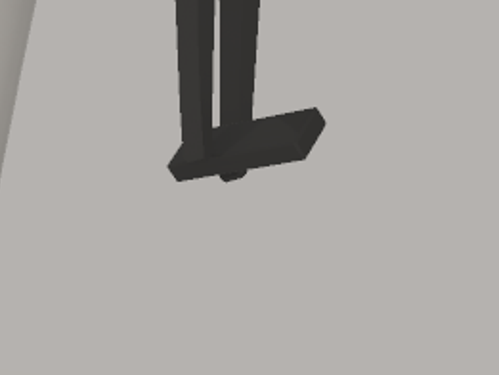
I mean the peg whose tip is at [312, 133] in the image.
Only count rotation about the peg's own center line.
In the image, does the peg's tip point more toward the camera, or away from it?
Toward

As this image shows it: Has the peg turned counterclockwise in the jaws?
No
